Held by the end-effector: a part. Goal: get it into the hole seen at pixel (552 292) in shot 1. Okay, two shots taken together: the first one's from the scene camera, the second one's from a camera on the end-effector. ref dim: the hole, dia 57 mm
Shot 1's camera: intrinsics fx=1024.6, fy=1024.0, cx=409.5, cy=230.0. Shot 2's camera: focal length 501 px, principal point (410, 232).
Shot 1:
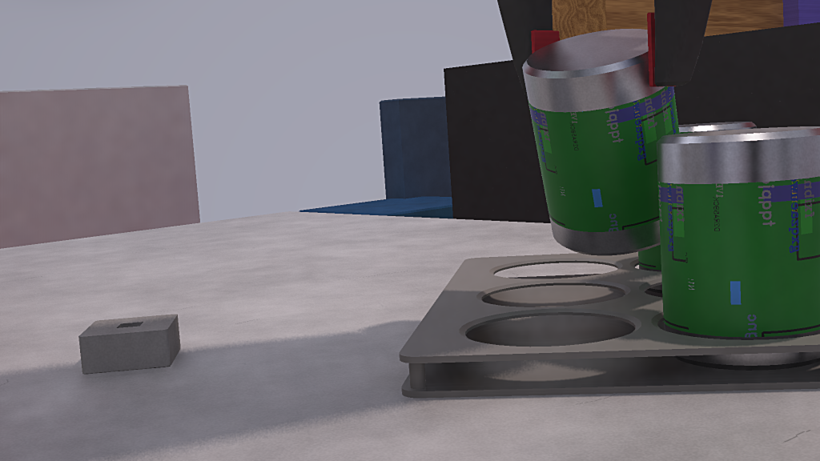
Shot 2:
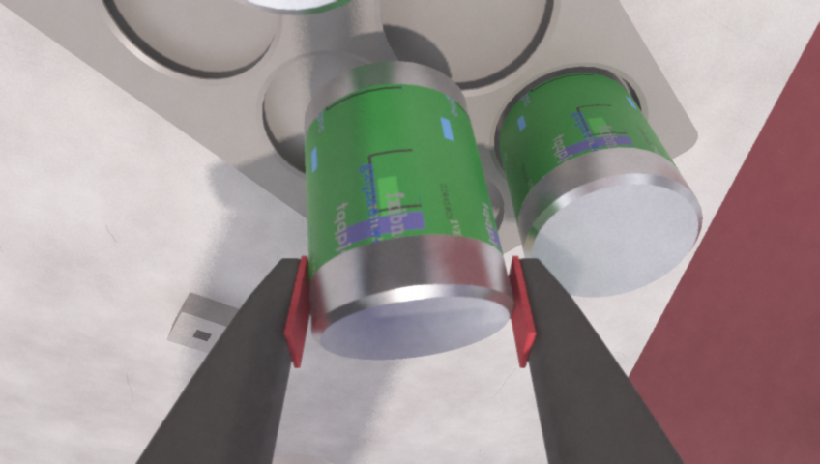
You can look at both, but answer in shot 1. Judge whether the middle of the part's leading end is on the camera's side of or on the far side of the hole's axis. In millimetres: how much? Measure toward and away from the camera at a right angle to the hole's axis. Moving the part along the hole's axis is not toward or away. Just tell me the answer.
Camera's side, 0.6 mm
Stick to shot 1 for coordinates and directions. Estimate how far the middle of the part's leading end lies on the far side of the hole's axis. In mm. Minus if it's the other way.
-0.6
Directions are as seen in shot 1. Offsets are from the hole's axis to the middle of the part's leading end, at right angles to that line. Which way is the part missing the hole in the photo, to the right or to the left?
It's missing it to the right.
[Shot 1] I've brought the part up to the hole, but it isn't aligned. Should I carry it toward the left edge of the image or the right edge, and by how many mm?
The left edge, 27.7 mm
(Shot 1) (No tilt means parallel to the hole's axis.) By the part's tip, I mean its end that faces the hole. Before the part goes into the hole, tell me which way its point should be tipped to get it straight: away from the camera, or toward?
Toward
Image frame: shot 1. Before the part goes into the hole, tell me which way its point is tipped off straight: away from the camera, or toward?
Away
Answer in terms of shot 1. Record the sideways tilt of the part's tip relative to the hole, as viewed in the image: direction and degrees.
Right, 6°
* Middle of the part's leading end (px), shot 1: (620, 226)
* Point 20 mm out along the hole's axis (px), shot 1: (550, 242)
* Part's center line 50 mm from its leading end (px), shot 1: (602, 106)
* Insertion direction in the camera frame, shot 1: [0.07, 0.99, 0.11]
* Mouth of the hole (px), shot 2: (336, 126)
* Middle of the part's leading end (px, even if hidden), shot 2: (386, 120)
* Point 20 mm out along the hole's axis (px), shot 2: (330, 156)
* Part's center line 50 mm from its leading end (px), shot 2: (405, 256)
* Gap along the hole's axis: 25.0 mm
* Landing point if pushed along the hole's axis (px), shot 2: (388, 83)
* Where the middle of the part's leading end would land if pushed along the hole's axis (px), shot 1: (623, 290)
